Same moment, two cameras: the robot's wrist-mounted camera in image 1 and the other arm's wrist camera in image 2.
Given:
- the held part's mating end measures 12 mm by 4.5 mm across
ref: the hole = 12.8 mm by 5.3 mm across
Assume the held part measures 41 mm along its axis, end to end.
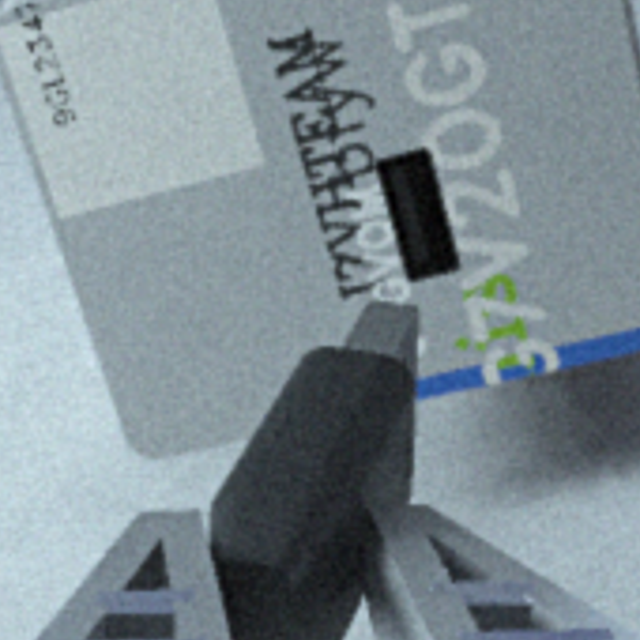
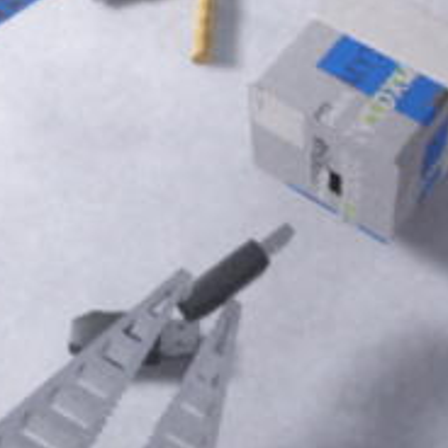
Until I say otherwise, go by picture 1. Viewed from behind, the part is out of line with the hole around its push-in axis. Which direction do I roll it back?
Counterclockwise

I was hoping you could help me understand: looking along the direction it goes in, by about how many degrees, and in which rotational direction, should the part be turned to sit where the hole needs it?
17° counterclockwise

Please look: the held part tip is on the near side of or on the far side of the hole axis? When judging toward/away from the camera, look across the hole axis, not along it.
Far side

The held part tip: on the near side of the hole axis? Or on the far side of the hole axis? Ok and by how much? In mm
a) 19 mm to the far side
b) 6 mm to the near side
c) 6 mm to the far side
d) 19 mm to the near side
c

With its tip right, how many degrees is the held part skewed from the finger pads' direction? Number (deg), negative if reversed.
23

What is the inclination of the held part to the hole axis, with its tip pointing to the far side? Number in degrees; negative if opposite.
-3

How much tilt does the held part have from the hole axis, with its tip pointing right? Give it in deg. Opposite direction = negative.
14

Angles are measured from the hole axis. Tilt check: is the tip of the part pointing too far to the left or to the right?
right
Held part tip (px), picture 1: (392, 363)
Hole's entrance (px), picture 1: (418, 215)
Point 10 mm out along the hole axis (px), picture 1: (418, 255)
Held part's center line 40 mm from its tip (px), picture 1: (252, 617)
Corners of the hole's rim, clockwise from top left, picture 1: (373, 160), (429, 145), (462, 270), (407, 283)
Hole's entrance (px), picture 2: (335, 183)
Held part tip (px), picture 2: (288, 232)
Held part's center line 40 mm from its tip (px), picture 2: (185, 310)
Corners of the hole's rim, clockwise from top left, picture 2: (328, 168), (342, 176), (341, 197), (327, 189)
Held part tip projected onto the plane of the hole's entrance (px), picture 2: (325, 185)
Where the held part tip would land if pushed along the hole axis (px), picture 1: (394, 271)
